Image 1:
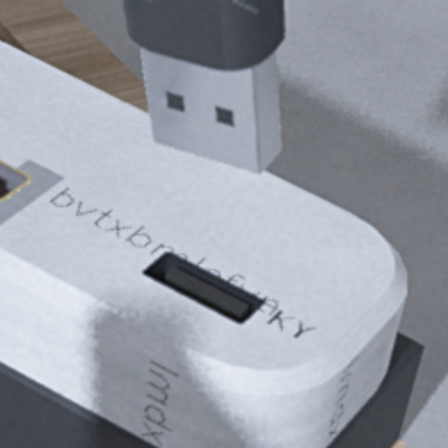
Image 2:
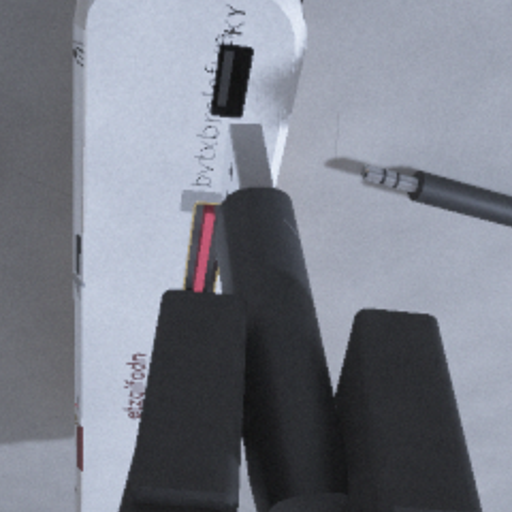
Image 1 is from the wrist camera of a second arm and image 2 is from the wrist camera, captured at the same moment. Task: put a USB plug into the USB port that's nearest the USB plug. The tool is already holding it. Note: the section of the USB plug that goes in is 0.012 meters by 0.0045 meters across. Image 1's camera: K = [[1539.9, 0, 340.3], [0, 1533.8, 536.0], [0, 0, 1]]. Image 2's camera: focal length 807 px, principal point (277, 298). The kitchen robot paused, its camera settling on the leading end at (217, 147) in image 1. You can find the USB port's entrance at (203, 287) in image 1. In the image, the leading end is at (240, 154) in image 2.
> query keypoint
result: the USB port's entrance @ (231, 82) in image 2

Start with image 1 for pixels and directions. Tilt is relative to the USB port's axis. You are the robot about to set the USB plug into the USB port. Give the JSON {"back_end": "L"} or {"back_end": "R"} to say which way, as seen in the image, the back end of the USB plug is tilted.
{"back_end": "L"}

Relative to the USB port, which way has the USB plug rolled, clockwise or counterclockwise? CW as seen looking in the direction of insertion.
Counterclockwise

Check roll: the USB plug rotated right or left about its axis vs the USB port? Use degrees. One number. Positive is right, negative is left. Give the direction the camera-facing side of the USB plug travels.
3

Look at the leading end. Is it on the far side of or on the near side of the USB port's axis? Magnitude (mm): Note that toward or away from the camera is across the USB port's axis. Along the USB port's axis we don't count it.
0 mm

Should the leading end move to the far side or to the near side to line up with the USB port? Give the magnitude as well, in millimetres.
0 mm

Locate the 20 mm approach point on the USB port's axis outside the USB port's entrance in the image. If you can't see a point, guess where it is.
(225, 125)

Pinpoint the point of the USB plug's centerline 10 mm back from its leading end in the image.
(208, 55)

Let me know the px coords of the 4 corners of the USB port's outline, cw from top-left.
(139, 273), (167, 249), (268, 301), (241, 326)

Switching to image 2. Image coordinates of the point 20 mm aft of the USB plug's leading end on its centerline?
(260, 270)

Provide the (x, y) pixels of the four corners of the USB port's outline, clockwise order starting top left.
(219, 42), (254, 47), (242, 119), (209, 115)

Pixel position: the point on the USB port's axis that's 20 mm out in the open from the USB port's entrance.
(236, 162)

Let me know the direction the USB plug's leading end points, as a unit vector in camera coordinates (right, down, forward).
[-0.16, -0.83, 0.54]

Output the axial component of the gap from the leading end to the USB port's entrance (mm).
18

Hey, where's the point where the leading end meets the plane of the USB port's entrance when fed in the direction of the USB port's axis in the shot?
(235, 84)

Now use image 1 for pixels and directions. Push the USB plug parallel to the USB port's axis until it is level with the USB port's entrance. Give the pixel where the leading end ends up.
(198, 289)
